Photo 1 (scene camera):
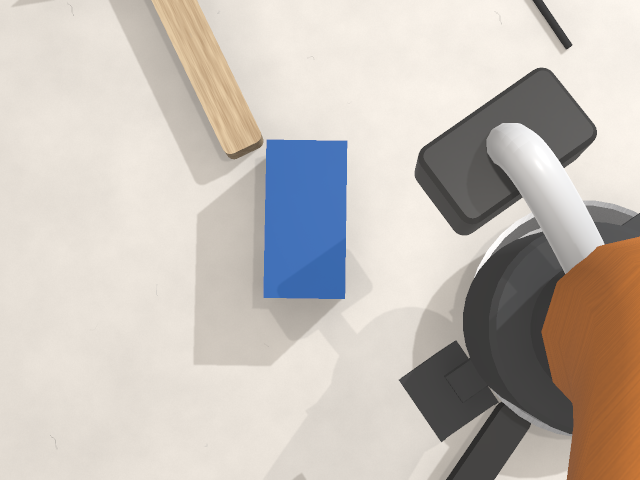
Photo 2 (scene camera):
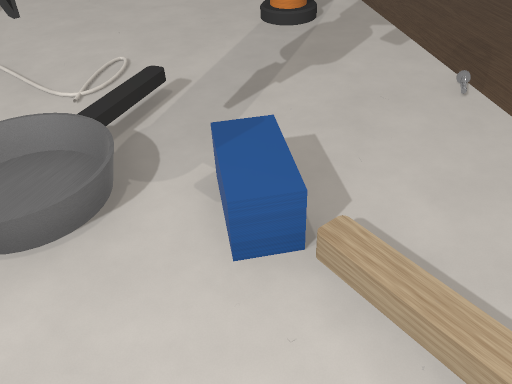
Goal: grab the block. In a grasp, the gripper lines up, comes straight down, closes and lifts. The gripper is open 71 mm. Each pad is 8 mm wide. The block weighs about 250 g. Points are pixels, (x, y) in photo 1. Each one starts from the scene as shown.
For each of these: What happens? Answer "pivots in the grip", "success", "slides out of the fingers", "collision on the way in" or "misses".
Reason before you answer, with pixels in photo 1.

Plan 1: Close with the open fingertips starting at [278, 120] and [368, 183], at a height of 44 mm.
Way in: clear.
The fingers overlap it by 10 mm from their tips.
They meet a corner or a slope.
That's too steep for friction to hold.
Answer: slides out of the fingers

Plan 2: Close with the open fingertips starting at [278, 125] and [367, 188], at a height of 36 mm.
Way in: clear.
The fingers overlap it by 18 mm from their tips.
They meet a corner or a slope.
That's too steep for friction to hold.
Answer: slides out of the fingers

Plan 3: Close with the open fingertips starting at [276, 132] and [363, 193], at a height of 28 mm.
Way in: clear.
The fingers overlap it by 26 mm from their tips.
They meet a corner or a slope.
That's too steep for friction to hold.
Answer: slides out of the fingers

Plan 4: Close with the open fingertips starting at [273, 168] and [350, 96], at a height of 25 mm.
Way in: a finger hits the block at [265, 165].
Answer: collision on the way in

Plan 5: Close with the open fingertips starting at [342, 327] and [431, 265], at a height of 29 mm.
Way in: clear.
Between the pads: nothing. They close 10 mm to the side of it.
Answer: misses
